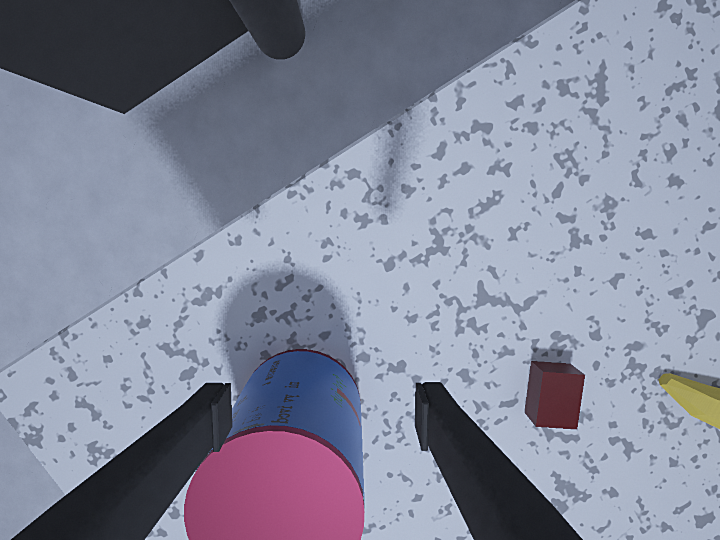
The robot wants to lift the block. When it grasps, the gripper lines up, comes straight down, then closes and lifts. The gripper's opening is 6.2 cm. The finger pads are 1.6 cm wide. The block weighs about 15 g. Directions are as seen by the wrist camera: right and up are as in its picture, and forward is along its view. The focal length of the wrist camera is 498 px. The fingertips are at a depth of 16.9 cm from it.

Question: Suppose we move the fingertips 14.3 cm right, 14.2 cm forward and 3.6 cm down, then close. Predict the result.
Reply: It's held firmly, and lifts cleanly.

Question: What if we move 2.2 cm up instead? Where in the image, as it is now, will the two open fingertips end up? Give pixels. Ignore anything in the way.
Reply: (232, 340) and (414, 340)

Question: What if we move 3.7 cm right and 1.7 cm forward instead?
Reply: (343, 391) and (508, 390)

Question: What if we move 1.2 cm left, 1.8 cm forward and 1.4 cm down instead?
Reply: (211, 429) and (377, 428)

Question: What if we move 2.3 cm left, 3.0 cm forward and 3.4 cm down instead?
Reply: (192, 470) and (347, 469)
